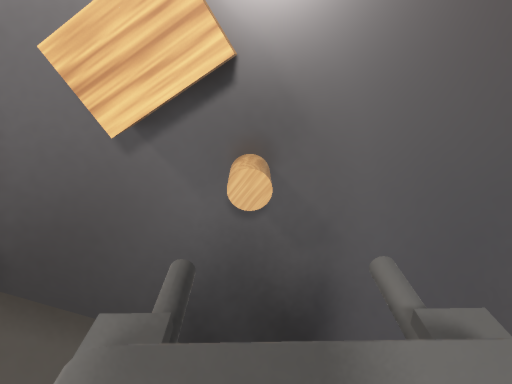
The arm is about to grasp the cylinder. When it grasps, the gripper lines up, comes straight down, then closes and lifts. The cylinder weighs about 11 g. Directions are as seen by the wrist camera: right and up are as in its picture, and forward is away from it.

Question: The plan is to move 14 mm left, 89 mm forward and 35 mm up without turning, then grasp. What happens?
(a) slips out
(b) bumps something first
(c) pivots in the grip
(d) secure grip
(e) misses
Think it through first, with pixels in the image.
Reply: Open fingertips: (200, 181) and (298, 180)
Their height above the table: 14 mm
Way in: clear.
The fingers overlap it by 17 mm from their tips.
Width at the pads: 26 mm
Once gripped, the pads press on it about 5° from head-on.
Weight: about 11 g
Center of mass: (249, 181), 1 mm horizontally from the middle of where it's gripped
The pads can hold that.
Answer: d

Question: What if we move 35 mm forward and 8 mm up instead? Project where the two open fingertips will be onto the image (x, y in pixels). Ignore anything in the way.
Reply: (209, 234) and (342, 232)

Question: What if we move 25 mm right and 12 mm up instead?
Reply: (262, 237) and (434, 234)

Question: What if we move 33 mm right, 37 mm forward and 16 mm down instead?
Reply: (278, 283) and (410, 281)

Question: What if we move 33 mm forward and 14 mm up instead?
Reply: (208, 222) and (343, 220)

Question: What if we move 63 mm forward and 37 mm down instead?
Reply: (216, 307) and (329, 305)

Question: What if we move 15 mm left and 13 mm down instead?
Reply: (154, 303) and (326, 300)
